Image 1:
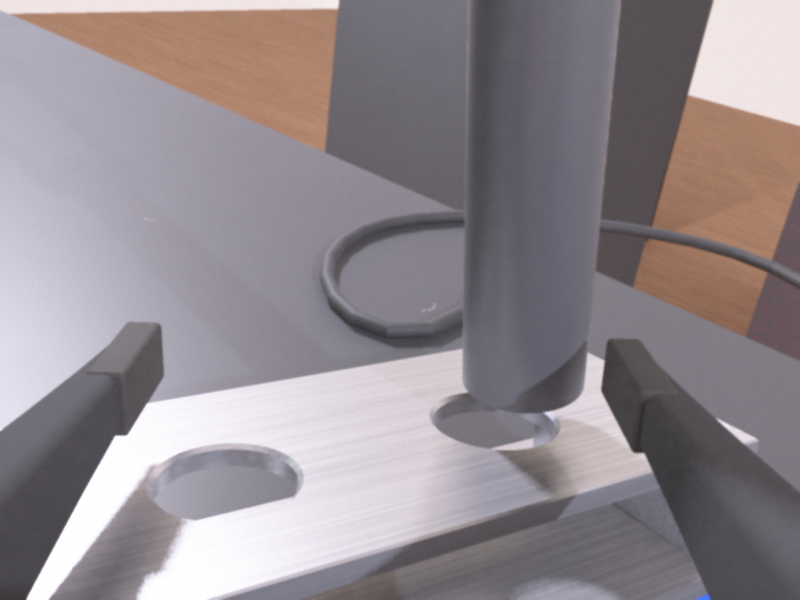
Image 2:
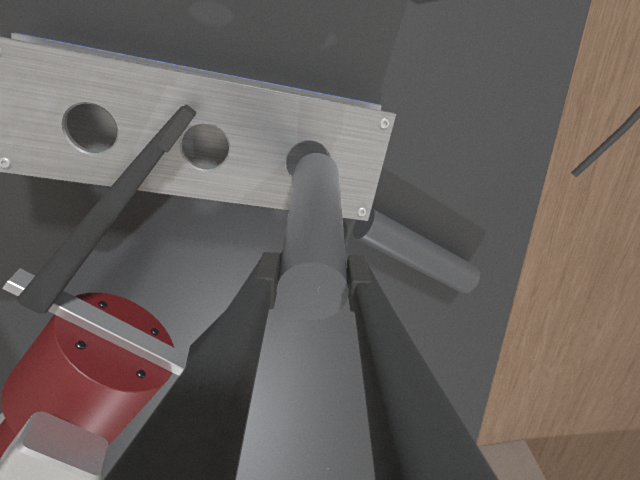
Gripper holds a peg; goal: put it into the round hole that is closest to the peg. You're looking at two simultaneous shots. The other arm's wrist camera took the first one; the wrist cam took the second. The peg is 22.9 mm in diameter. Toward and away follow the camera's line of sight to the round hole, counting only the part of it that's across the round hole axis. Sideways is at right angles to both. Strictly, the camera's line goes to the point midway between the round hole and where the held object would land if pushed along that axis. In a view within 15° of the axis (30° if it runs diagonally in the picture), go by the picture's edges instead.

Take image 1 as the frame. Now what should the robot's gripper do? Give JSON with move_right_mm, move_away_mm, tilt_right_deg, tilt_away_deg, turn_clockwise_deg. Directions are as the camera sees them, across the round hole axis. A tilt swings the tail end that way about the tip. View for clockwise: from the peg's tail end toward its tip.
{"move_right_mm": -4.6, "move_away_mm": -0.5, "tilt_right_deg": 2, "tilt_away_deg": 10, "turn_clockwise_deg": 0}
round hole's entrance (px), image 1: (494, 418)
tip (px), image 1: (522, 378)
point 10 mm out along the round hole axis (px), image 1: (498, 370)
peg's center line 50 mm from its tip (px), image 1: (537, 117)
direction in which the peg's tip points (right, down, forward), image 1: [0.02, 0.88, 0.47]
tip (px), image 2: (316, 174)
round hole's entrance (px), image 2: (308, 163)
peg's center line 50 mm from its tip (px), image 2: (315, 218)
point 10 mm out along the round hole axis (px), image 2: (310, 169)
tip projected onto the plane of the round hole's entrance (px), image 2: (314, 169)
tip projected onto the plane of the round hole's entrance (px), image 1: (518, 420)
